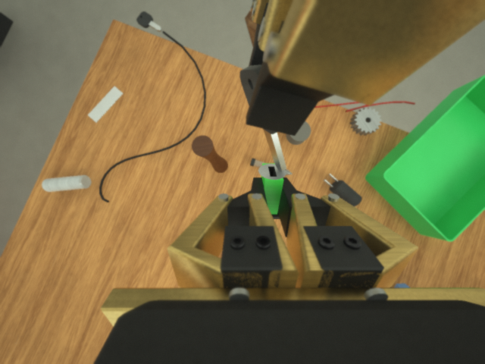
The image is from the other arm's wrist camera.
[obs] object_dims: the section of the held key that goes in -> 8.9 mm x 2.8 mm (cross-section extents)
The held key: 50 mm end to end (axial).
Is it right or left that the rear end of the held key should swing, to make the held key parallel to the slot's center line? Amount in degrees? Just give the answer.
20° right

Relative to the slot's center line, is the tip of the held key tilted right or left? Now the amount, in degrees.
20° right

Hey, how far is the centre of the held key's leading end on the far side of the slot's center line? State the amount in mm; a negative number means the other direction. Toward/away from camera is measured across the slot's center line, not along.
1.3

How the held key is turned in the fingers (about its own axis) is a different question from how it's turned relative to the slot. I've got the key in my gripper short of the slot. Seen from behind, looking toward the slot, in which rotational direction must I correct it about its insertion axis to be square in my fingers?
Clockwise

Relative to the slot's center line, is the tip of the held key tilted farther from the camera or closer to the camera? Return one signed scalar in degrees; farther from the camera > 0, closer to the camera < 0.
6

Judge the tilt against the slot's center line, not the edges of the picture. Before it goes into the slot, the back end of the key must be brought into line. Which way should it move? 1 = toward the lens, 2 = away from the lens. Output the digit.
2

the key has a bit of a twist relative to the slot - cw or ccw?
ccw

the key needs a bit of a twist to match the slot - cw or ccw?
cw

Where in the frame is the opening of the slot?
[272, 171]

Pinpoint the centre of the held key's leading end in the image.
[281, 169]

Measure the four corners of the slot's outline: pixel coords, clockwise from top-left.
[268, 166], [274, 166], [276, 176], [270, 176]

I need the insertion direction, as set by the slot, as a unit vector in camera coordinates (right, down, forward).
[0.00, 0.78, 0.62]

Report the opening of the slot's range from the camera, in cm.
9.5 cm

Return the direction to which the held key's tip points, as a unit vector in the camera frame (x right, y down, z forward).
[0.36, 0.72, 0.59]

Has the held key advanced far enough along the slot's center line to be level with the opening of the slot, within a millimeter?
Yes

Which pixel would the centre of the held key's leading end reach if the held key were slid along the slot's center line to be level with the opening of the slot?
[281, 171]
